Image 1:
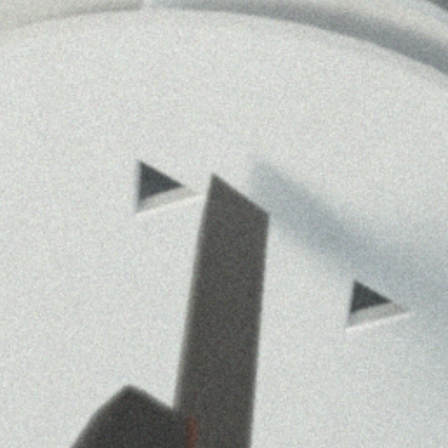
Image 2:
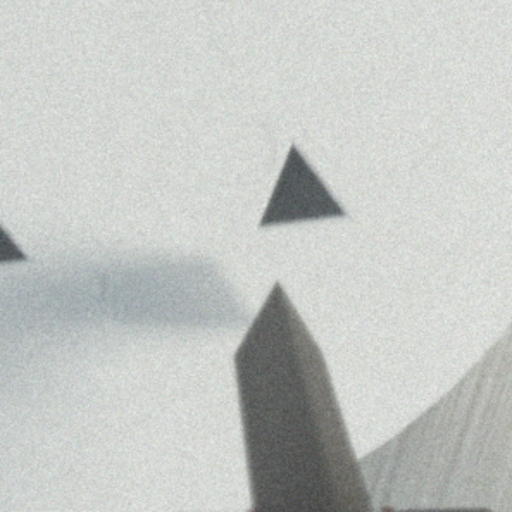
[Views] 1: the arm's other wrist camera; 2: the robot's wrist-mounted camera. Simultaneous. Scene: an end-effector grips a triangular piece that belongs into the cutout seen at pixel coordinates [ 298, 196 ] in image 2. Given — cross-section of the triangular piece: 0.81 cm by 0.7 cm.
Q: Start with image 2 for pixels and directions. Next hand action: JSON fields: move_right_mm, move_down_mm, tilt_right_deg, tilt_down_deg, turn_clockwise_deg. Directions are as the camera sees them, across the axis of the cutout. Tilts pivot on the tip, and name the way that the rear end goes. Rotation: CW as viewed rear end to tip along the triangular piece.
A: {"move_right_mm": 2.0, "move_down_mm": -10.8, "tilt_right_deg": -3, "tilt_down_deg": -5, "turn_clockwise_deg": -7}
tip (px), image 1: (226, 205)
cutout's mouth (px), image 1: (158, 192)
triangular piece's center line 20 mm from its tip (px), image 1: (210, 339)
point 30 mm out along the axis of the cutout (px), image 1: (115, 405)
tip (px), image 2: (277, 329)
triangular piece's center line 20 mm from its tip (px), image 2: (295, 404)
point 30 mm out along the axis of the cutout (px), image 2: (314, 245)
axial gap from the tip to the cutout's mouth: 8.5 mm
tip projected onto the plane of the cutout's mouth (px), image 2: (275, 311)
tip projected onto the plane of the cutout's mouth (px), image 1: (234, 152)

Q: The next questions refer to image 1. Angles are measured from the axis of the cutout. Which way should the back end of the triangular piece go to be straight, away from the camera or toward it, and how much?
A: Away from the camera, 5 degrees.

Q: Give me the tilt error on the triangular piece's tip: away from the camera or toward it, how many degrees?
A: Away from the camera, 5°
